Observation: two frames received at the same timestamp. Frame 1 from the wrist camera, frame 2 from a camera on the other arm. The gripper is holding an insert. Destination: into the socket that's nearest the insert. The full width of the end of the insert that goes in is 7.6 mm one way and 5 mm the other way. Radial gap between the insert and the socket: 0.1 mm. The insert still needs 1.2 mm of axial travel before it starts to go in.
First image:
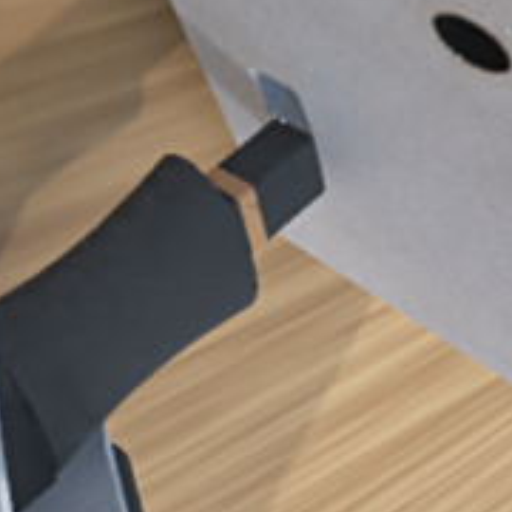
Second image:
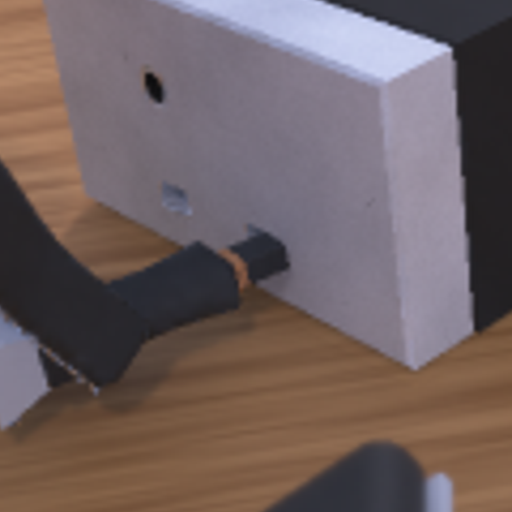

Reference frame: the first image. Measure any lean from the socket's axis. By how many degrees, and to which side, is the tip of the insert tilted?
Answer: 7° to the right

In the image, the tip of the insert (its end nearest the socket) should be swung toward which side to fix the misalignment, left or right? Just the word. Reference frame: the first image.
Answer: left

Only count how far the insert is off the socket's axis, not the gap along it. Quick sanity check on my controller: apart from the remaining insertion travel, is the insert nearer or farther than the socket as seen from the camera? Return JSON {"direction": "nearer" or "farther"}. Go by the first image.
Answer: {"direction": "farther"}

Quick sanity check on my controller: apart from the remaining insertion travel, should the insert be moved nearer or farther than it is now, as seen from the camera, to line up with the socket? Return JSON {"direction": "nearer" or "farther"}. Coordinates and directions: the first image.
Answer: {"direction": "nearer"}

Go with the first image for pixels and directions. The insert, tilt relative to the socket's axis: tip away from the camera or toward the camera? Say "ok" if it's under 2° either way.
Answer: away

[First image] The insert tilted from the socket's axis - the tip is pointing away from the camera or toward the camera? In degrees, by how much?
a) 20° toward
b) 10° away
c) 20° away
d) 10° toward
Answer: b

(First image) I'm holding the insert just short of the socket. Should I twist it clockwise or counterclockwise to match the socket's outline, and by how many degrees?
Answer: Clockwise, 7 degrees.

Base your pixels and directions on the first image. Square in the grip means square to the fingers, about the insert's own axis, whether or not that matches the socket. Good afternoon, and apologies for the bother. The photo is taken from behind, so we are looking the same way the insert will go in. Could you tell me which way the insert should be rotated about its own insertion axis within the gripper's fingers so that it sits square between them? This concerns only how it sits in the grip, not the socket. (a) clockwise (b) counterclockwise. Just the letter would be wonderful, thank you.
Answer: b
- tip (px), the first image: [300, 154]
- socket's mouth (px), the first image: [281, 103]
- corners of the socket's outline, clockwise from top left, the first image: [248, 66], [295, 91], [314, 139], [269, 114]
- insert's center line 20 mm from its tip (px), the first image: [145, 284]
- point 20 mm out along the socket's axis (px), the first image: [135, 262]
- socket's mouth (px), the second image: [261, 242]
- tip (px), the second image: [277, 250]
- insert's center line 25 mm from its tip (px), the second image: [146, 303]
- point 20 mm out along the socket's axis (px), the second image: [171, 292]
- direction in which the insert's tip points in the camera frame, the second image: [0.84, -0.37, 0.40]
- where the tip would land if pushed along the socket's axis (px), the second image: [283, 247]
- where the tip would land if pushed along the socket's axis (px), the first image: [308, 145]
